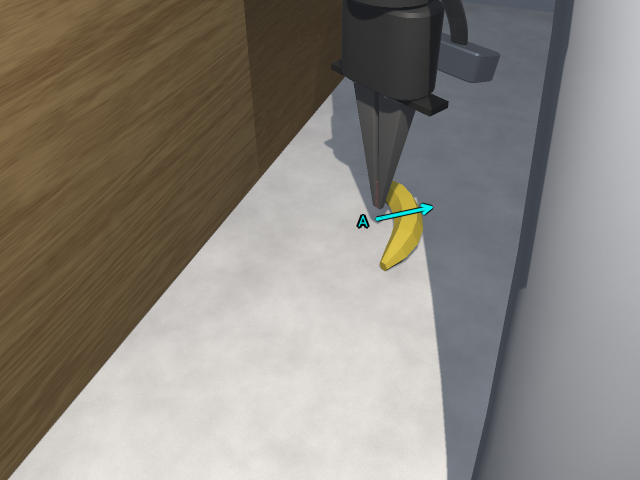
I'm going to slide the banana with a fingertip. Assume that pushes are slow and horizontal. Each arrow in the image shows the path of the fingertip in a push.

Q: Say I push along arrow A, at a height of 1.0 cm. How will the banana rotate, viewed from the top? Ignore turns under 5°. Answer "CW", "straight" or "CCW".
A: CW
